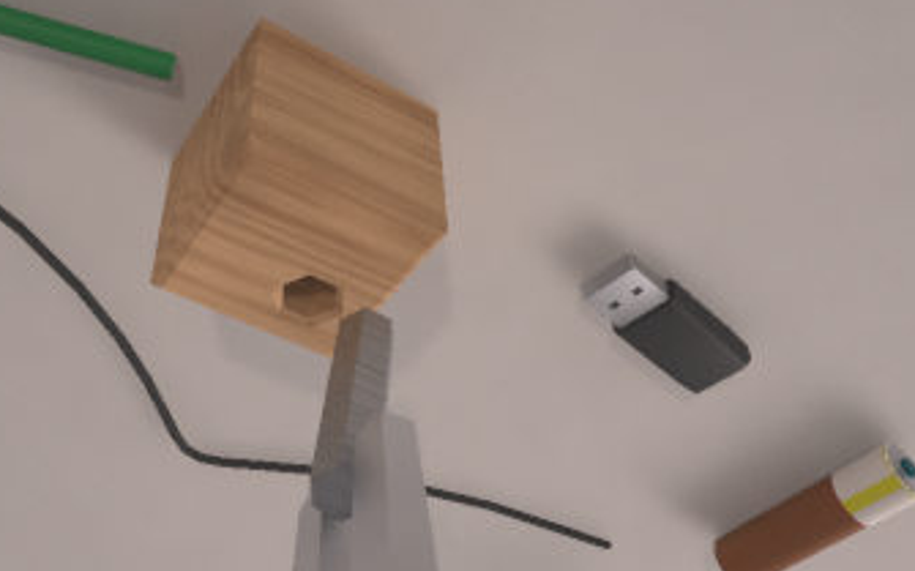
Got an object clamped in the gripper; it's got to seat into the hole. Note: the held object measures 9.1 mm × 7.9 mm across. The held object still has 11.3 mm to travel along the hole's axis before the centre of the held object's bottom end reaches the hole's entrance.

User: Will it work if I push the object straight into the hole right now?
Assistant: No. Tilt the object's back end 5.4° right and 14.8° to the far side, pivoting on its tip. Roll it 5.1° clockwise, as seen from its back end. Shift the object 9.1 mm left and 5.2 mm to the far side. Then push it straight in.
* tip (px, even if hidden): (366, 330)
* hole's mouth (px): (308, 301)
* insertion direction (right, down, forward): [0.01, -0.73, 0.68]
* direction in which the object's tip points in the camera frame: [0.10, -0.53, 0.84]
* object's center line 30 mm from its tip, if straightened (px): (368, 495)
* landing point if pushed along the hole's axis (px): (366, 278)
